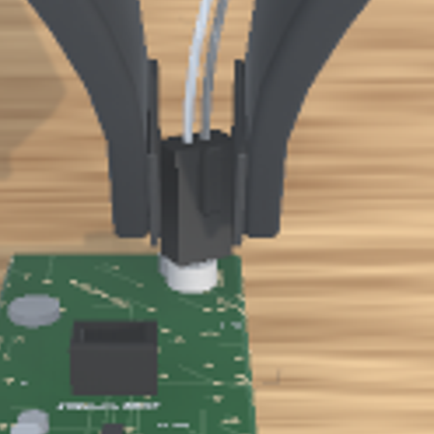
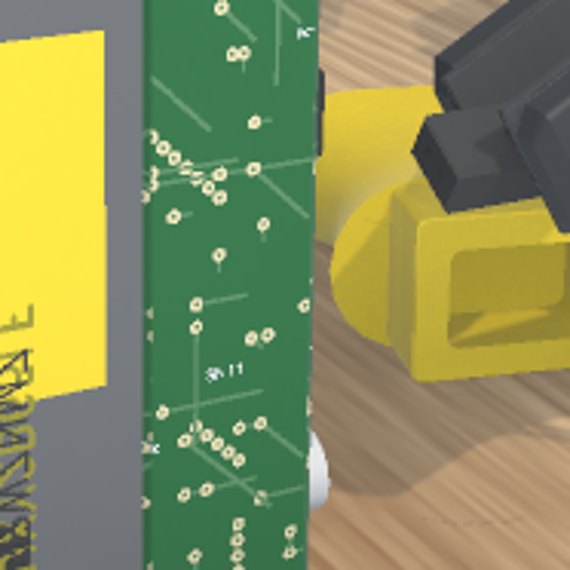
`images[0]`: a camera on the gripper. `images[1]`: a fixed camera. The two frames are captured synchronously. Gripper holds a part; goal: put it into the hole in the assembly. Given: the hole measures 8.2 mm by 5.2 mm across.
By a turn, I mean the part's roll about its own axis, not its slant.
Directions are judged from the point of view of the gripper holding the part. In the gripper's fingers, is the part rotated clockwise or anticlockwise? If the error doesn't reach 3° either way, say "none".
anticlockwise
